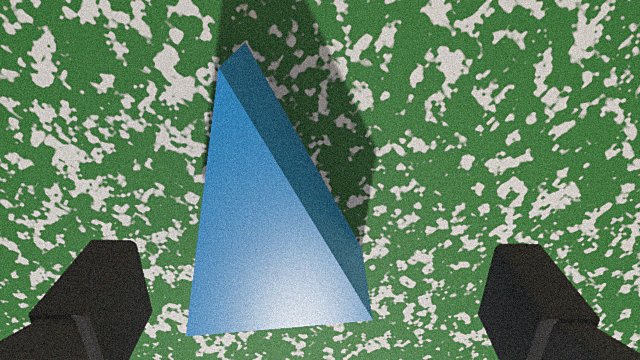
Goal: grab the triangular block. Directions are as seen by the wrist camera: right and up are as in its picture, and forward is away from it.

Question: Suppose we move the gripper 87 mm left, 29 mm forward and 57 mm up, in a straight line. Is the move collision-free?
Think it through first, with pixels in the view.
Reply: Path of the gripper's tip: (316, 279) to (34, 71)
Height above the table: 79 mm to 28 mm
After 75 mm, a finger hits the triangular block at (250, 158).
Answer: No

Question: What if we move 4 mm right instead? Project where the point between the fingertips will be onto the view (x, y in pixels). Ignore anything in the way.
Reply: (333, 279)
